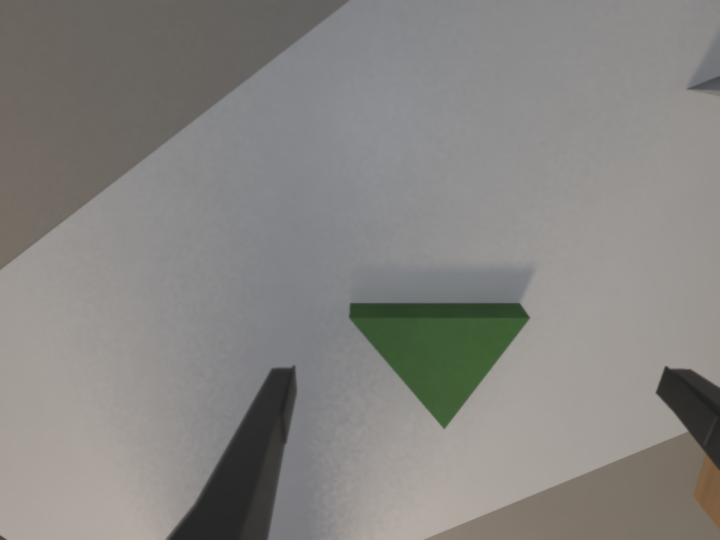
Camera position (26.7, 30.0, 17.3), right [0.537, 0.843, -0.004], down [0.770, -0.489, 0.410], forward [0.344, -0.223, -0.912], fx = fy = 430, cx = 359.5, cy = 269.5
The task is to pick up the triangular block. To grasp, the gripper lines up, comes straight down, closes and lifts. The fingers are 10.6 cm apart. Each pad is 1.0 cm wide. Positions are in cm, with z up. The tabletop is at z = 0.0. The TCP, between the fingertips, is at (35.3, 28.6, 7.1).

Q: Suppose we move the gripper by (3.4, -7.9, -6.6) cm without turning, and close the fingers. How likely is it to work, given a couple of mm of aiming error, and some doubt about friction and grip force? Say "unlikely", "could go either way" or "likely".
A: unlikely

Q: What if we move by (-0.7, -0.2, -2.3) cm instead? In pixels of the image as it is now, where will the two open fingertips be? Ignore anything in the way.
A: (288, 323) and (604, 324)

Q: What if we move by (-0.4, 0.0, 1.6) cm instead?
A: (279, 409) and (695, 410)

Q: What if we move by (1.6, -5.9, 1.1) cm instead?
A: (168, 518) and (506, 519)

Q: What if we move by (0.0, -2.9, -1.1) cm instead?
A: (229, 396) and (550, 397)

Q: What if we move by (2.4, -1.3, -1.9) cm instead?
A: (313, 404) and (610, 405)

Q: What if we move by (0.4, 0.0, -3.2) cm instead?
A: (314, 329) and (607, 329)
